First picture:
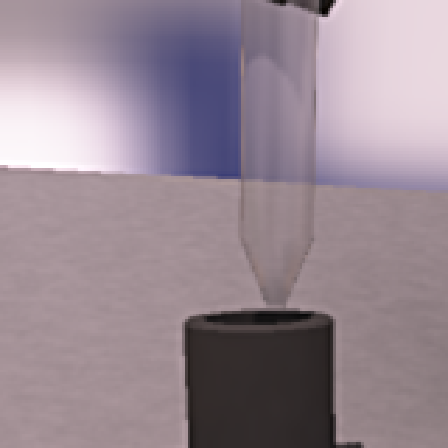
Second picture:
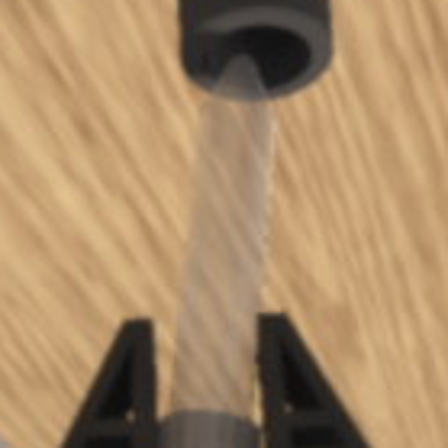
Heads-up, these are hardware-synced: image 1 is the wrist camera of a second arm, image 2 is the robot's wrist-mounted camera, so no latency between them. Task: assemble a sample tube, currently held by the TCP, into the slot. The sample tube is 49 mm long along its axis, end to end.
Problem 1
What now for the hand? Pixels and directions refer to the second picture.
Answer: Swing the sample tube's tail end 7° right, pivoting on its tip. Move the sample tube 1.7 mm right and 1.5 mm away from the camera. Then guide it straight in.
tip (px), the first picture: [275, 306]
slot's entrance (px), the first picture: [258, 317]
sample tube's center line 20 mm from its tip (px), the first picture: [278, 124]
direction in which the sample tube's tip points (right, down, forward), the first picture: [-0.02, 0.99, 0.17]
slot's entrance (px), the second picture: [257, 59]
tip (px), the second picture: [242, 60]
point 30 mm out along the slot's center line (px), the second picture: [273, 300]
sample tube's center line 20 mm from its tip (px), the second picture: [227, 220]
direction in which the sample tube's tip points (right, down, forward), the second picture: [0.08, -0.93, 0.36]
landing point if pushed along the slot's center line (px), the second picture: [241, 52]
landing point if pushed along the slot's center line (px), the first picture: [275, 316]
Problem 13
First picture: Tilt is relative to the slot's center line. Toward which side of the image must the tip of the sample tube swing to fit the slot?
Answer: Right
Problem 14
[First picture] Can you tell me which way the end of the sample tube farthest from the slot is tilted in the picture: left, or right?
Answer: Right
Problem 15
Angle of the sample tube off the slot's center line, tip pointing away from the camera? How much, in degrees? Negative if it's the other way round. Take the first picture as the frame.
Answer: -7
